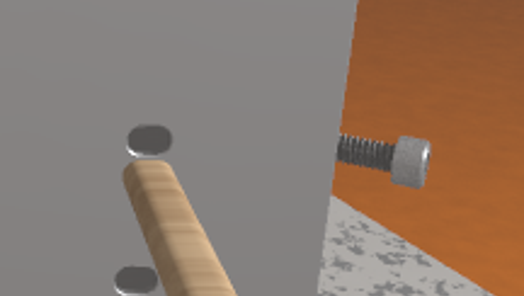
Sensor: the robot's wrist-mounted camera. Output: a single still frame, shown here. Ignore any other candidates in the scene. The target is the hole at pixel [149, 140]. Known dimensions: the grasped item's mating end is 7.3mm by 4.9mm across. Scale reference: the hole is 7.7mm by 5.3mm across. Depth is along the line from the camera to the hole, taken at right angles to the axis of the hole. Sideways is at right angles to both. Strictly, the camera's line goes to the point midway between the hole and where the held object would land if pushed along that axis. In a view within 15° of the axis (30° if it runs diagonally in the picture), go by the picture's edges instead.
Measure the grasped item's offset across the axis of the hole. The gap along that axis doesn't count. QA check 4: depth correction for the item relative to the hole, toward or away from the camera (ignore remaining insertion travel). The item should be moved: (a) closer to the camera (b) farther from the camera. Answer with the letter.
b
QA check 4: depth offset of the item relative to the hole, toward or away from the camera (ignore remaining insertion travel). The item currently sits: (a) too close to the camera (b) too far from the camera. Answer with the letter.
a
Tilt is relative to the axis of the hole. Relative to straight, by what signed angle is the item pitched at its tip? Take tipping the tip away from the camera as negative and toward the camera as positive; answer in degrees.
-4°
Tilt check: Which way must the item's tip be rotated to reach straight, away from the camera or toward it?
The tip must be rotated 4° toward the camera.
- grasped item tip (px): (147, 176)
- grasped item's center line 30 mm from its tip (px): (186, 263)
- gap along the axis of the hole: 34 mm
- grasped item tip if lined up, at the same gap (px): (200, 227)
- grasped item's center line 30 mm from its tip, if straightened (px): (201, 275)
